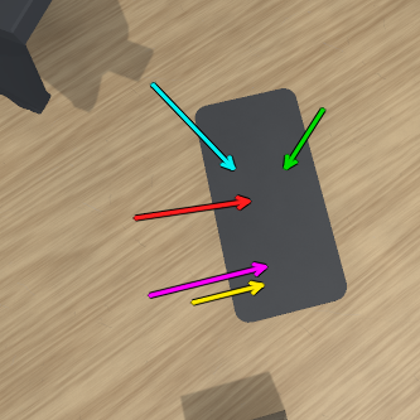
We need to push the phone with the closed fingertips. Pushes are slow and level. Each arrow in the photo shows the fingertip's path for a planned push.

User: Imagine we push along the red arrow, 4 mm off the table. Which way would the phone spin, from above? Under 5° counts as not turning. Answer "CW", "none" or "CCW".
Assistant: none
